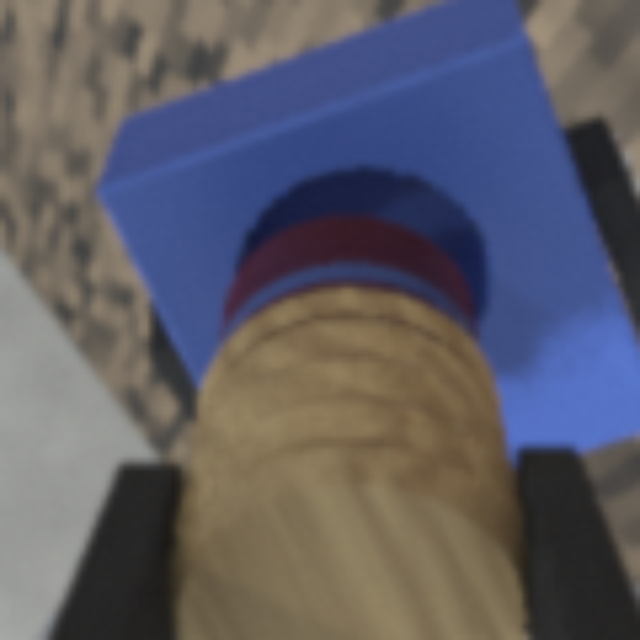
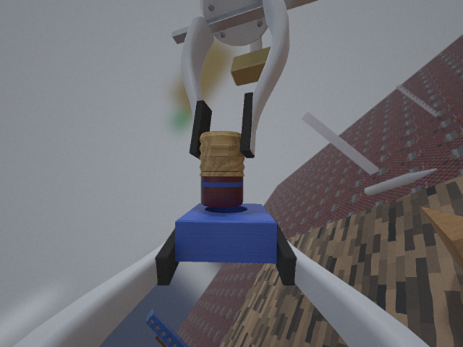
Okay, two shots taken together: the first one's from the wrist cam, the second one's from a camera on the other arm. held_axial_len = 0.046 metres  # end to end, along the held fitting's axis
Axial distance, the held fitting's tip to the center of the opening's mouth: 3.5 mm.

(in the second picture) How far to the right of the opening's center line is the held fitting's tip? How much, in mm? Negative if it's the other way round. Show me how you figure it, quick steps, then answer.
Tip at (222, 203), opening at (226, 208)
Gap along the axis ≈ 3.5 mm
Pushed straight in, it lands at (222, 208)
Its miss has a component of 4.2 px left
Scale that way ≈ 1.47 px/mm
Offset = 4.2 / 1.47 = 2.9 mm
Answer: -2.9

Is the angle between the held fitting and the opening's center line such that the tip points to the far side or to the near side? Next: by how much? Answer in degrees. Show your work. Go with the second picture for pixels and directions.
If it were straight, the held fitting would be seen about 81° from end-on
It's seen about 81° from end-on
Its rear end leans 81 - 81 = 0°
Answer: 0 degrees
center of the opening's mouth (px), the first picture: (364, 283)
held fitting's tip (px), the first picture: (348, 321)
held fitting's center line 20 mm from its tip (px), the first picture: (349, 428)
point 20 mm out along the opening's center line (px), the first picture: (367, 384)
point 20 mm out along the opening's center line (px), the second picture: (226, 179)
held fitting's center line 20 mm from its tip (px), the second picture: (222, 174)
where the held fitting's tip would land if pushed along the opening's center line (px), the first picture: (348, 305)
